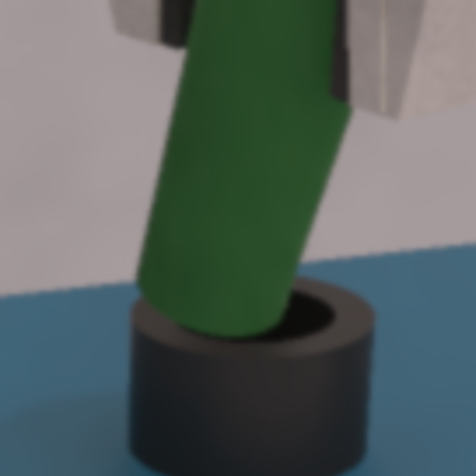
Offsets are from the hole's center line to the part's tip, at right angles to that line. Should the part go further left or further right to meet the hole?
right

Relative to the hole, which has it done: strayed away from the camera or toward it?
toward

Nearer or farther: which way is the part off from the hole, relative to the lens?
Nearer

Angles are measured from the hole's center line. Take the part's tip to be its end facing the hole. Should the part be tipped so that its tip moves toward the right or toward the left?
Its tip should move toward the right.

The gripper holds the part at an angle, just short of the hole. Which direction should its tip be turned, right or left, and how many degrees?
Right, 12 degrees

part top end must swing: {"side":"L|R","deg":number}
{"side":"L","deg":12}

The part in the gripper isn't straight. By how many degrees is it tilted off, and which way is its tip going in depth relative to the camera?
13°, tip away from the camera

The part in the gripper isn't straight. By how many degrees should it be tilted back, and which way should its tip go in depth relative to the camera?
13°, tip toward the camera
